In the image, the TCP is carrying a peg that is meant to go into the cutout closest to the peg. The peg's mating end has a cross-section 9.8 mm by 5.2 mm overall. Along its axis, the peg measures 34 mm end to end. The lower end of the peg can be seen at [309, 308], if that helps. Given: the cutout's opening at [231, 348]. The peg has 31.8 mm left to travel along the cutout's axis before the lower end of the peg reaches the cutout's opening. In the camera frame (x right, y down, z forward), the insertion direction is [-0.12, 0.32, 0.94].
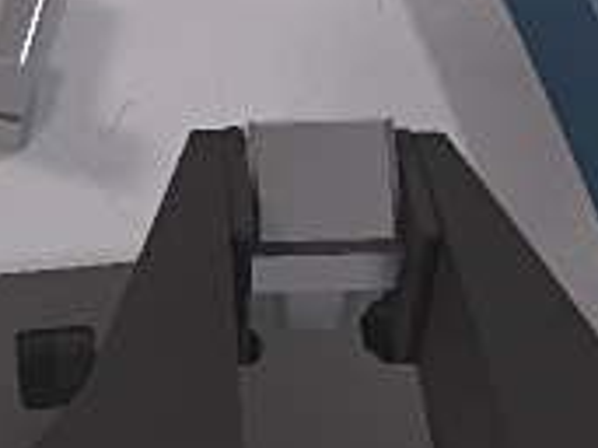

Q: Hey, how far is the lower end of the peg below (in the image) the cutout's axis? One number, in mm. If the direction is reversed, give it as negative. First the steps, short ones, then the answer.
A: Leading end at [309, 308], cutout at [231, 348]
Gap along the axis ≈ 31.8 mm
Pushed straight in, it lands at [257, 365]
Its miss has a component of 16.4 px toward the bottom of the picture
Scale that way ≈ 6.71 px/mm
Offset = 16.4 / 6.71 = 2.4 mm
Answer: +2.4
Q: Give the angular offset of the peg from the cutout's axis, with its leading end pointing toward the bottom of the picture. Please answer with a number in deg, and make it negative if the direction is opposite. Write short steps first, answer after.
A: Leading end at [309, 308]
30 mm back along its center line: [322, 199]
If it were straight, that would be at [384, 224]
The difference has a component of 23.9 px toward the top of the picture
At about 10.16 px/mm, that's 23.9 / 10.16 = 2.4 mm
Its top leans asin(2.4 / 30) = 5° that way, so its leading end points toward the bottom of the picture
Answer: +5
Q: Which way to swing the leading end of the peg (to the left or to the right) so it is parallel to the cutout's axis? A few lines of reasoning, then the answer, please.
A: Leading end at [309, 308]
30 mm back along its center line: [322, 199]
If it were straight, that would be at [384, 224]
The difference has a component of 59.3 px to the left
At about 10.36 px/mm, that's 59.3 / 10.36 = 5.7 mm
Its top leans asin(5.7 / 30) = 11° that way, so its leading end points to the right
Answer: left
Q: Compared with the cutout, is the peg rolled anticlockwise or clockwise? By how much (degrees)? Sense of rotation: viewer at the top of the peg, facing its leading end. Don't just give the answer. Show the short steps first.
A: Across its leading end, its midline runs from [268, 310] to [349, 307]
Matched to the cutout, that would run from [268, 315] to [349, 302]
So it's rolled about 8° clockwise
Answer: clockwise, 8°
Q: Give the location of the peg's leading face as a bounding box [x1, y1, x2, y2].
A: [268, 288, 350, 330]
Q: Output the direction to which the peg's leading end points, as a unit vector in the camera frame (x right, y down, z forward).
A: [0.07, 0.39, 0.92]
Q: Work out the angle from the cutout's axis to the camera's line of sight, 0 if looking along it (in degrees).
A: 16°
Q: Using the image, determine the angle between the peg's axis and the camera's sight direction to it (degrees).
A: 20°
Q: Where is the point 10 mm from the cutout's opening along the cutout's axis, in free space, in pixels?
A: [243, 332]
